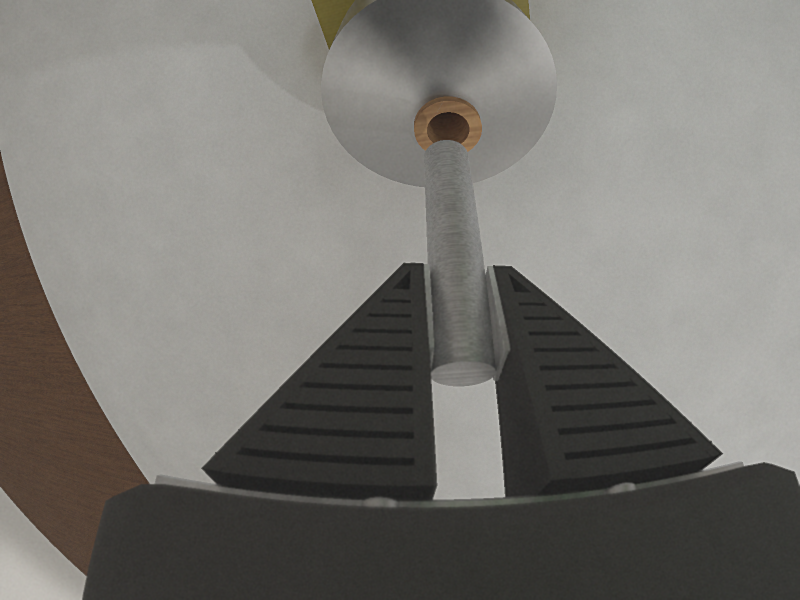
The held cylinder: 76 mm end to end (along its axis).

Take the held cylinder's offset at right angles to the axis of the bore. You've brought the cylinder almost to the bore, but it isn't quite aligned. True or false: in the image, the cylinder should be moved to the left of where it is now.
False
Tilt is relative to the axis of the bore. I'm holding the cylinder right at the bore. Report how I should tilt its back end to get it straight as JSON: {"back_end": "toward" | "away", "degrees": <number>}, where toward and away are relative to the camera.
{"back_end": "toward", "degrees": 3}
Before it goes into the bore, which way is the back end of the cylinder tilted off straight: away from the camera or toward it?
The back end is tilted 3° away from the camera.
